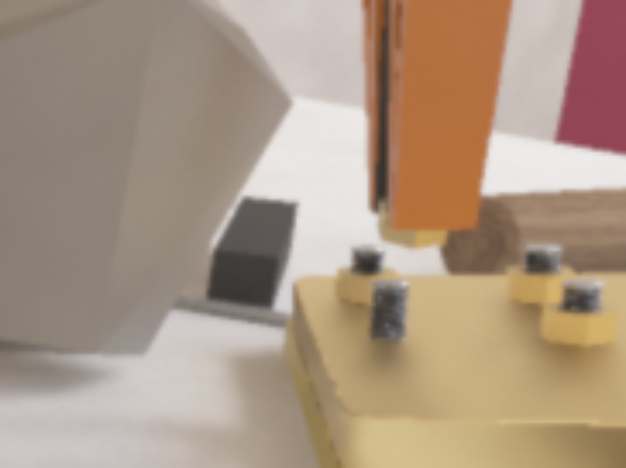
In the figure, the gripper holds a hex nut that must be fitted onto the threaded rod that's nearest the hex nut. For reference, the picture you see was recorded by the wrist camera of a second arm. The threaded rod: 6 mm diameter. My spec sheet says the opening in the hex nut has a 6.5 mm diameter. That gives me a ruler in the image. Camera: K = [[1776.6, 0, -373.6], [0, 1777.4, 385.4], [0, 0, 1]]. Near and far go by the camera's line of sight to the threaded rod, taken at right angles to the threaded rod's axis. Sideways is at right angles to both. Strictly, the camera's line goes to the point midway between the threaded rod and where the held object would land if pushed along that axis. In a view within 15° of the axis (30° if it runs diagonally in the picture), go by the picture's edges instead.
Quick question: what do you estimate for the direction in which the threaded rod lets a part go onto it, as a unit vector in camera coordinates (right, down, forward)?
[0.06, 0.97, 0.25]

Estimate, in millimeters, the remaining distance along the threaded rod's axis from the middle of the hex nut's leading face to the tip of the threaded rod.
7.5 mm

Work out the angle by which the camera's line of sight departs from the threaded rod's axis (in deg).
78

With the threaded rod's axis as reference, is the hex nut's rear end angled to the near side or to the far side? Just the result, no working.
near side

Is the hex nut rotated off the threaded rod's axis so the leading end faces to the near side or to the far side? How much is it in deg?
15 deg to the far side

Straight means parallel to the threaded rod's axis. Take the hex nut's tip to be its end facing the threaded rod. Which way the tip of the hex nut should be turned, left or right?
It should be turned to the right.

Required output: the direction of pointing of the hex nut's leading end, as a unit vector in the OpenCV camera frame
[0.05, 0.86, 0.51]

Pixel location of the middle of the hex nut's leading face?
[409, 235]

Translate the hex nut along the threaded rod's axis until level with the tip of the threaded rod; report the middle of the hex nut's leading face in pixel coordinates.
[407, 281]

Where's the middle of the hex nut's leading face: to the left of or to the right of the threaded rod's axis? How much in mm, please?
2.6 mm right

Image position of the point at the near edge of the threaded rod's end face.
[389, 285]

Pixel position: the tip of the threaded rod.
[390, 282]
